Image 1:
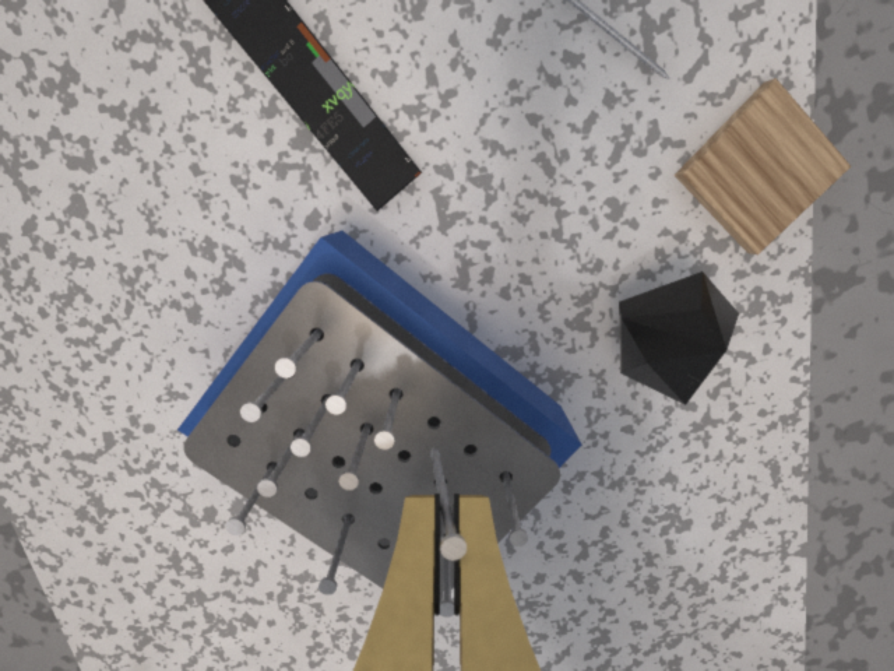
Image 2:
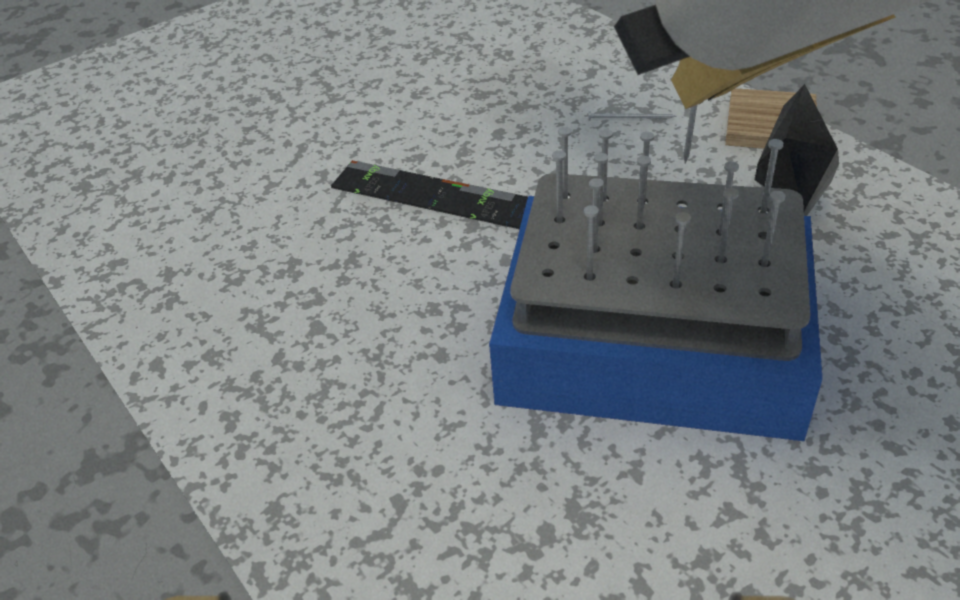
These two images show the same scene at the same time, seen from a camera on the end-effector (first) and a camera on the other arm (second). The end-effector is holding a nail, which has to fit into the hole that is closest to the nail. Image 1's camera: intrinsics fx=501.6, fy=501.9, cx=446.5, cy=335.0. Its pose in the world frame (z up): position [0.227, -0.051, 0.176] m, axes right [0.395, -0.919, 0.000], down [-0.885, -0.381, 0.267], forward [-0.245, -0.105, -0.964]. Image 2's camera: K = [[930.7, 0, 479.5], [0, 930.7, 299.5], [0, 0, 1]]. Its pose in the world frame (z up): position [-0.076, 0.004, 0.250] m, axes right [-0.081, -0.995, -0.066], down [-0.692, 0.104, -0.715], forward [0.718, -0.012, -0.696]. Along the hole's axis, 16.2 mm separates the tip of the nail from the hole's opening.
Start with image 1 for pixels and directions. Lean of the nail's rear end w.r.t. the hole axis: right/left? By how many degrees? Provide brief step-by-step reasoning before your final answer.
Tip at (433, 447)
30 mm back along its center line: (446, 513)
If it were straight, that would be at (429, 522)
The difference has a component of 16.7 px right
At about 5.23 px/mm, that's 16.7 / 5.23 = 3.2 mm
Its rear end leans asin(3.2 / 30) = 6° that way, so its tip points left
=> right, 6°

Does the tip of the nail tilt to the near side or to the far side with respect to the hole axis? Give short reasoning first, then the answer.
Tip at (433, 447)
30 mm back along its center line: (446, 513)
If it were straight, that would be at (429, 522)
The difference has a component of 9.6 px to the near side
At about 4.54 px/mm, that's 9.6 / 4.54 = 2.1 mm
Its rear end leans asin(2.1 / 30) = 4° that way, so its tip points to the far side
=> far side

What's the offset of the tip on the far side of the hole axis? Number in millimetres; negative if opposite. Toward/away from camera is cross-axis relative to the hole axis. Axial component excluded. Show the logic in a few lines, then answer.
Image 1: tip at (433, 447), hole at (434, 423)
Image 2: tip at (685, 163), hole at (682, 203)
Let g be the gap along the axis, d the offset away from image 1's camera, and s the offset to the right in image 1
s ≈ 0.2 mm
In image 1 it looks 5.9 mm out along the axis: 0.43 g + 0.9 d = 5.9
In image 2 it looks 13.3 mm out along the axis: 0.79 g - 0.49 d + 0.37 s = 13.3
Solving: g = 16.1 mm, d = -1.1 mm
=> -1.1
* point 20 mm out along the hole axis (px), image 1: (431, 459)
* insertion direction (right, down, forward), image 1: [0.00, -0.27, 0.96]
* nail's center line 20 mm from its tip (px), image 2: (693, 108)
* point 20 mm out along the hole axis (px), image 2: (687, 155)
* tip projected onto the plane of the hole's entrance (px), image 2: (681, 201)
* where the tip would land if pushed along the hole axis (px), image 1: (435, 419)
